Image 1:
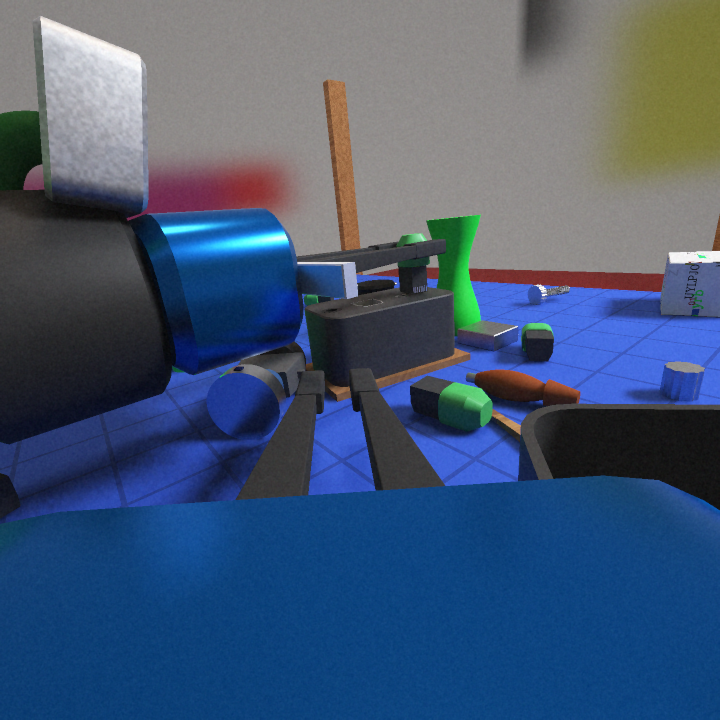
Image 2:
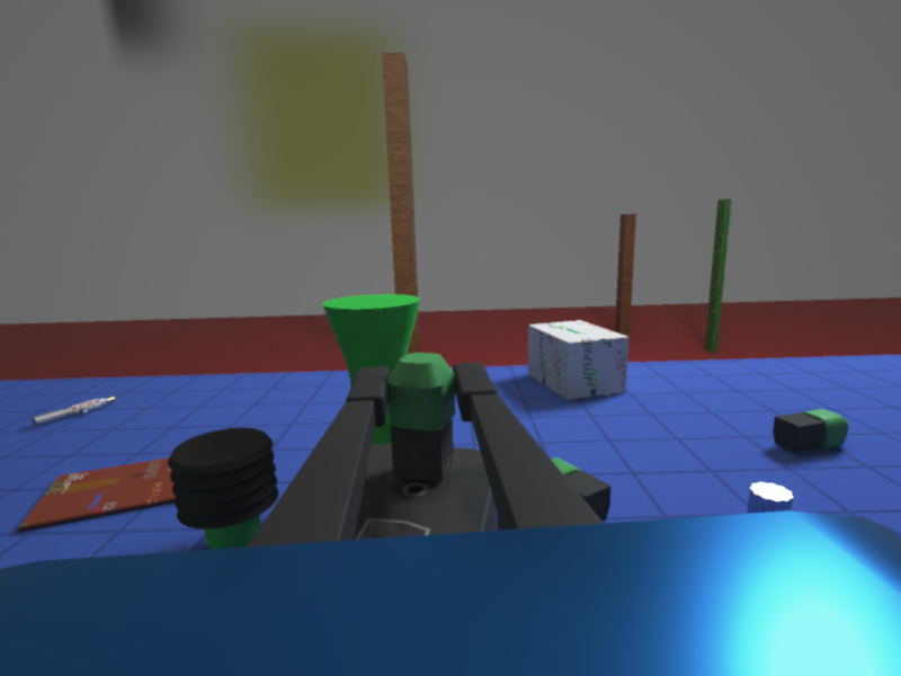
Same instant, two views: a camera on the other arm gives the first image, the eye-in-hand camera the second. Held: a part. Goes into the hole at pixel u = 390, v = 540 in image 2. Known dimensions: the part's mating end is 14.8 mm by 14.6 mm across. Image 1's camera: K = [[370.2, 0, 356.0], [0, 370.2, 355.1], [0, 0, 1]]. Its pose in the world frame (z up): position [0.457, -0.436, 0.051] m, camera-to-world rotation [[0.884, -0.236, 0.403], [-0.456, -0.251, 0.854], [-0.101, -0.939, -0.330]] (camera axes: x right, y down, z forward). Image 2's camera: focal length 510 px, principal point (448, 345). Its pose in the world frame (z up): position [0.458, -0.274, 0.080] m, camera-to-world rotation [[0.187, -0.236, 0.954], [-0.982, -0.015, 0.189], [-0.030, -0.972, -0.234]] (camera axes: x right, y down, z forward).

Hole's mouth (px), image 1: (368, 302)
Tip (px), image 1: (414, 291)
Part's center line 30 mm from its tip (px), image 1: (412, 243)
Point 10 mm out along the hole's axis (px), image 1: (366, 286)
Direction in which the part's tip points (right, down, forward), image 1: [0.11, 0.94, 0.33]
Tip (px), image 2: (425, 469)
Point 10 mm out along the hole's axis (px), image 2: (387, 503)
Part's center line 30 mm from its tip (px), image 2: (421, 375)
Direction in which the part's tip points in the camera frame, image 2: [0.03, 0.97, 0.24]
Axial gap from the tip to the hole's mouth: 1.5 mm
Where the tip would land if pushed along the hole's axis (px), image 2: (425, 473)
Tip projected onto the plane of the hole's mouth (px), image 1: (415, 293)

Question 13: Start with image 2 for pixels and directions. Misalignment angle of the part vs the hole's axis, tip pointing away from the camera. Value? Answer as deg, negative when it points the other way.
0

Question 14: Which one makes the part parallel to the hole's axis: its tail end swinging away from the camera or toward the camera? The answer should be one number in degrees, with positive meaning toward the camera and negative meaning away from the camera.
0

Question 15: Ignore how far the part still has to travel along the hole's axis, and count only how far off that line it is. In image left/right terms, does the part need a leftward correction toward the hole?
Yes

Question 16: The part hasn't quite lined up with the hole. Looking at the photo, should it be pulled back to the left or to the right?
It should be pulled back to the left.

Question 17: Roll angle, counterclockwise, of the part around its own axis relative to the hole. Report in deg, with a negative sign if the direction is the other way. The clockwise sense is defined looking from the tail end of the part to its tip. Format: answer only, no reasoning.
-8

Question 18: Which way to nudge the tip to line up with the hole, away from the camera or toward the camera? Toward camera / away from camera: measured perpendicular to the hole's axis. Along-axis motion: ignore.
Toward

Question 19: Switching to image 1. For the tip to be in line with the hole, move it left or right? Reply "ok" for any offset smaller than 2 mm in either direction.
Left

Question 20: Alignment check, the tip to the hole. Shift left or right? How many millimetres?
Left, 29.7 mm
